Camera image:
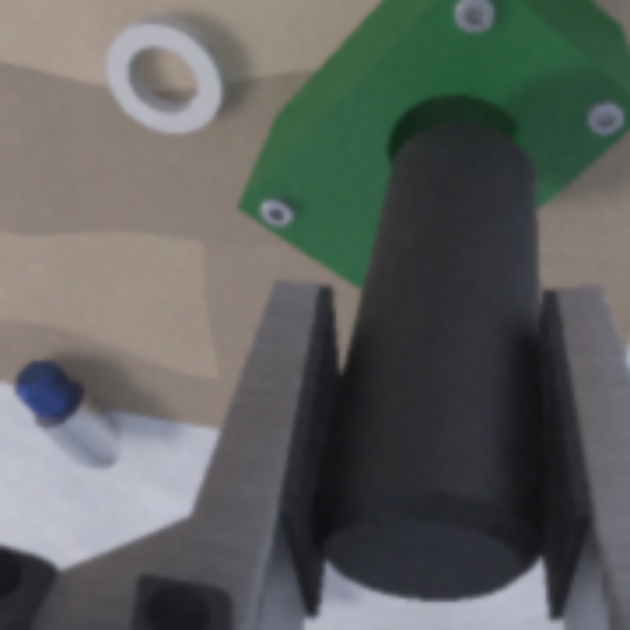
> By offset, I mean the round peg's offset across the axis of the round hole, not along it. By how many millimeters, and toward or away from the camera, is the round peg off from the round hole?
1.8 mm toward the camera.

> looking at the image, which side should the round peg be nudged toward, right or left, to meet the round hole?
left

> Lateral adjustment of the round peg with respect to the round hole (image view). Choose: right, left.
Left

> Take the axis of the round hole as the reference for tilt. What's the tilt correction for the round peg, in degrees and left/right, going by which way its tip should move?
2° left

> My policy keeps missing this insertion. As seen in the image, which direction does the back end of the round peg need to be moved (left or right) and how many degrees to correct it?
Right, 2 degrees

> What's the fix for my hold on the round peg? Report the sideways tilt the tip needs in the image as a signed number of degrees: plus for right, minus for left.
-2°
